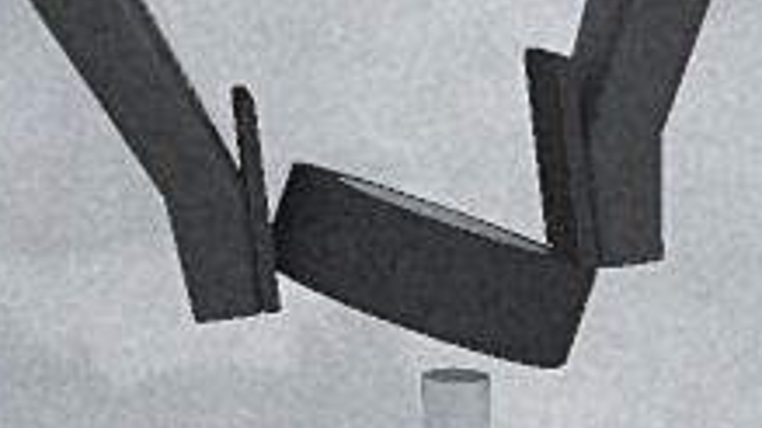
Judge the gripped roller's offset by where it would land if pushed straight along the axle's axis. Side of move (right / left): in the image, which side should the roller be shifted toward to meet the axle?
Right
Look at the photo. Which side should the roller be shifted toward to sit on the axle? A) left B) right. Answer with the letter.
B
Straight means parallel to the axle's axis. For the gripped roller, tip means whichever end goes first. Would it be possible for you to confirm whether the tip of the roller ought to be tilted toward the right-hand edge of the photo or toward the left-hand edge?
It ought to be tilted toward the right-hand edge.
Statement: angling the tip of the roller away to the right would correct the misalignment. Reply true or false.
true
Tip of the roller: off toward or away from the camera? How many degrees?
Toward, 4.6°
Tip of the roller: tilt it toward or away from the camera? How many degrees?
Away, 4.6°
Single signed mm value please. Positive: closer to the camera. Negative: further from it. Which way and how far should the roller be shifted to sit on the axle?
7
